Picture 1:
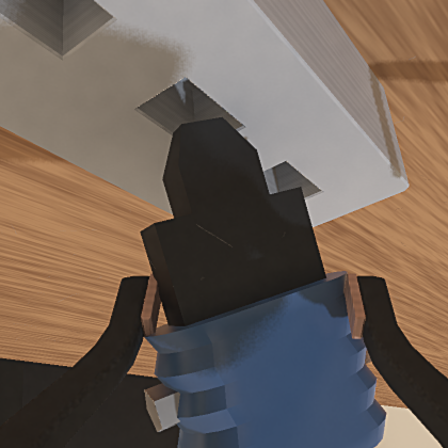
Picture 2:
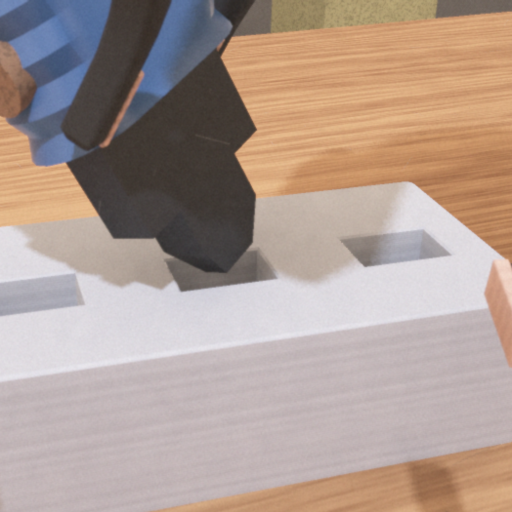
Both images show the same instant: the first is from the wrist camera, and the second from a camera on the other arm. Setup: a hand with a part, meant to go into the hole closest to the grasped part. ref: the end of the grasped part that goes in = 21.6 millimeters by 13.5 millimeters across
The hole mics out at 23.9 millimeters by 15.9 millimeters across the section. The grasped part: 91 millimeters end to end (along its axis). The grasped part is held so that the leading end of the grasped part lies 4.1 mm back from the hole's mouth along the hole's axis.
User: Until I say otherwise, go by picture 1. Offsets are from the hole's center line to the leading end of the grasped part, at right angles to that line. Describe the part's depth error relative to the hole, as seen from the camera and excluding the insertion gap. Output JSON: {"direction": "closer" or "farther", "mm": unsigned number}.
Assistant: {"direction": "closer", "mm": 2}
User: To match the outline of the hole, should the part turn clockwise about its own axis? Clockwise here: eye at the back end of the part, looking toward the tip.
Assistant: Yes
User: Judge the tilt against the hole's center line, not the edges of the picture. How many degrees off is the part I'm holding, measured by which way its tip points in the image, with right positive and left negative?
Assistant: -11°
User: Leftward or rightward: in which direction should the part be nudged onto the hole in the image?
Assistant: Leftward
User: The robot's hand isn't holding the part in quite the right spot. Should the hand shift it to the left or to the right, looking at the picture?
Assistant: It should shift it to the left.
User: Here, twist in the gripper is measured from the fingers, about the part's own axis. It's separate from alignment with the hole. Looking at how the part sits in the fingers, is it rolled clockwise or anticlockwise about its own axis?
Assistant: Clockwise
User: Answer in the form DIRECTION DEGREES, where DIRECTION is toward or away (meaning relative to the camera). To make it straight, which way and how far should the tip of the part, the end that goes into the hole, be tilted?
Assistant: away 25
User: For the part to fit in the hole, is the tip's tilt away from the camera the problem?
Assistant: No
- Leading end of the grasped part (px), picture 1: (197, 124)
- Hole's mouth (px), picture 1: (192, 118)
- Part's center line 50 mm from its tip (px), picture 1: (252, 313)
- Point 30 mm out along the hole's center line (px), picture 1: (201, 220)
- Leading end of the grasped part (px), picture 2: (229, 257)
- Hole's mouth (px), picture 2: (221, 268)
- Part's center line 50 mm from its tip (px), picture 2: (127, 75)
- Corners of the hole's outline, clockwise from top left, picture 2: (165, 259), (257, 248), (278, 277), (181, 290)
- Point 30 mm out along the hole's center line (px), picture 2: (223, 152)
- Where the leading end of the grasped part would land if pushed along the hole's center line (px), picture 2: (229, 272)
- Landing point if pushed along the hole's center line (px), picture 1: (196, 112)
